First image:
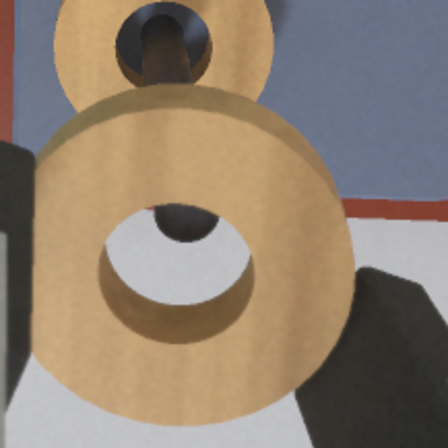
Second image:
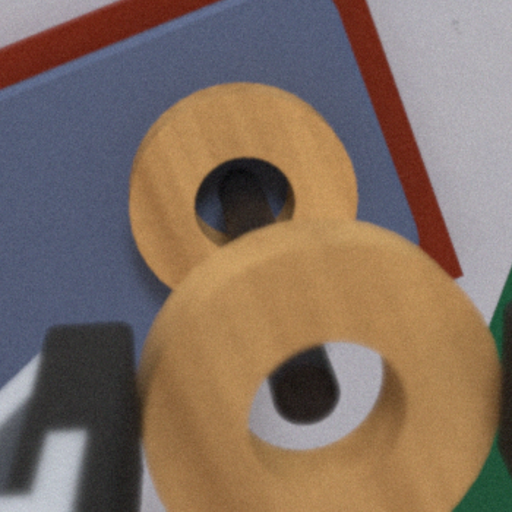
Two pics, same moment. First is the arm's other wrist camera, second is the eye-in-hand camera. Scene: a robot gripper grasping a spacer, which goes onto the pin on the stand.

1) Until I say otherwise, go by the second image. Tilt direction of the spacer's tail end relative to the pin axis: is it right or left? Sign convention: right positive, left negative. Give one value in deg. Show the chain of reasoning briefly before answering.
Leading end at (309, 380)
10 mm back along its center line: (339, 437)
If it were straight, that would be at (329, 441)
The difference has a component of 10.9 px right
At about 12.66 px/mm, that's 10.9 / 12.66 = 0.9 mm
Its tail end leans asin(0.9 / 10) = 5° that way, so its leading end points left
Answer: 5
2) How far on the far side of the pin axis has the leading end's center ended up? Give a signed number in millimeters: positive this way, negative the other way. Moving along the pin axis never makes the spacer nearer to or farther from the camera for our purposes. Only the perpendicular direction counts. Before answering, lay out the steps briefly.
The second image: leading end at (309, 380), pin at (306, 395)
The first image: leading end at (178, 239), pin at (187, 213)
Let g be the gap along the axis, d the offset away from the second image's camera, and s the offset to the right in the second image
s ≈ 0.6 mm
In the second image it looks -1.1 mm out along the axis: 0.51 g + 0.86 d - 0.01 s = -1.1
In the first image it looks 2.3 mm out along the axis: 0.44 g - 0.86 d - 0.24 s = 2.3
Solving: g = 1.4 mm, d = -2.1 mm
Answer: -2.1
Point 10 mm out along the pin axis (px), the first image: (194, 266)
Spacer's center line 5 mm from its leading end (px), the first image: (176, 266)
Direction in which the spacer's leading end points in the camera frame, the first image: [0.07, -0.31, 0.95]
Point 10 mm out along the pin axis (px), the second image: (326, 455)
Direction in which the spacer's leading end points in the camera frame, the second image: [-0.22, -0.27, 0.94]
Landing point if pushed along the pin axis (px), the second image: (306, 373)
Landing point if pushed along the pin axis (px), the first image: (177, 232)
